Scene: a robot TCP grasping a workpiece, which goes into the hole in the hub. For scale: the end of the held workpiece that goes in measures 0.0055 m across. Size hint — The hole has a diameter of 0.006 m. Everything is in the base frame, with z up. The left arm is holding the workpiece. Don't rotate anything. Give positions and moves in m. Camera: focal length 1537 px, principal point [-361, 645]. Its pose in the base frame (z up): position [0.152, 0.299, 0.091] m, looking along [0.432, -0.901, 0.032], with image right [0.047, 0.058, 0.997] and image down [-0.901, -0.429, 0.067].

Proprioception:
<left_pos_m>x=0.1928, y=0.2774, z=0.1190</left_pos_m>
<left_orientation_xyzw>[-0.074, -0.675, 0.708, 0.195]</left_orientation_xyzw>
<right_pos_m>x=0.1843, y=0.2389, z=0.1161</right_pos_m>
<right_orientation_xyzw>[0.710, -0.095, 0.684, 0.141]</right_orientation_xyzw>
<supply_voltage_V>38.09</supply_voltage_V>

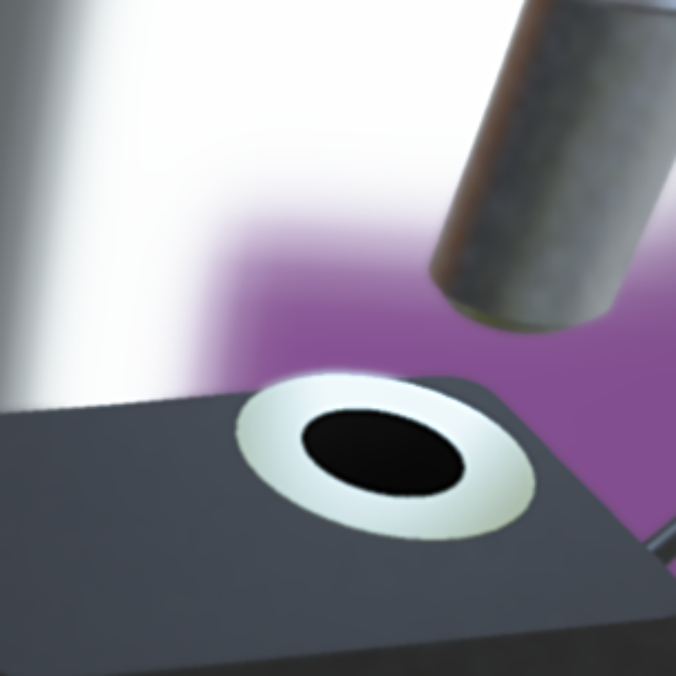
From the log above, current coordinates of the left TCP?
x=0.1928, y=0.2774, z=0.1190
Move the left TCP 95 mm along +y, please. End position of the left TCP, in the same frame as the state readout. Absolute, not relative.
x=0.1928, y=0.3724, z=0.1190
